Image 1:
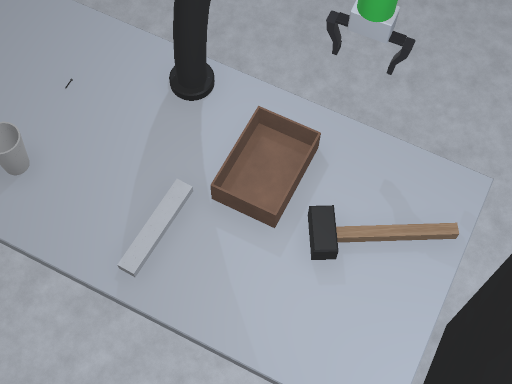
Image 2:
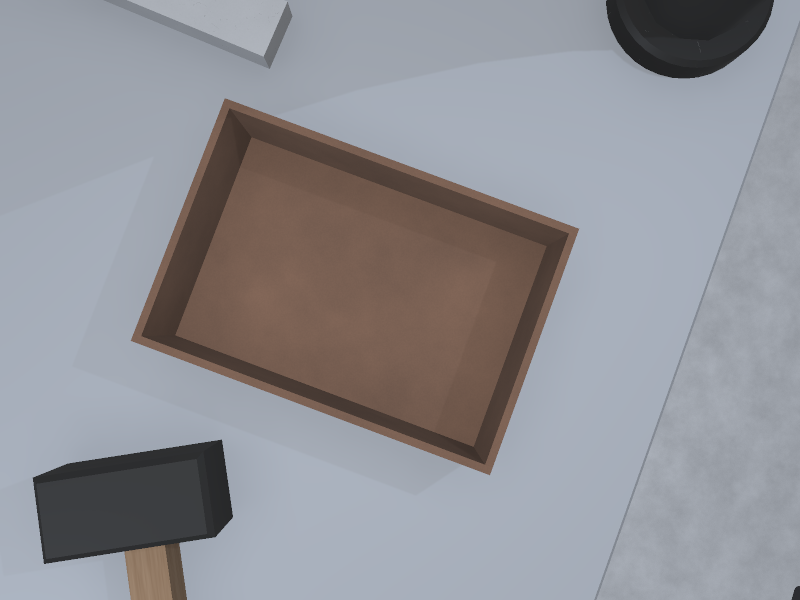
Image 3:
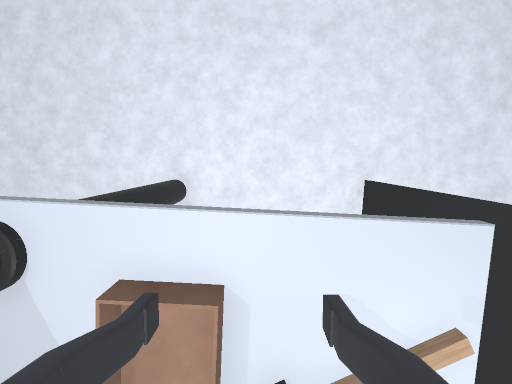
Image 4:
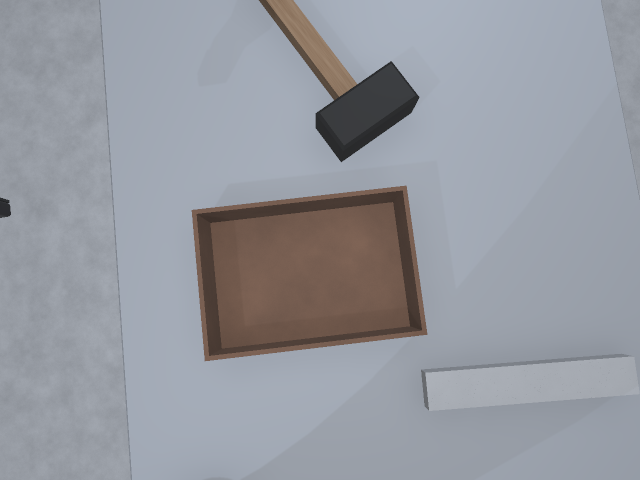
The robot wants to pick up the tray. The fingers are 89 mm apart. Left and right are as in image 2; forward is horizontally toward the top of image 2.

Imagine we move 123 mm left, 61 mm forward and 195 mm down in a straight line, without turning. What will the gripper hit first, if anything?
Nothing
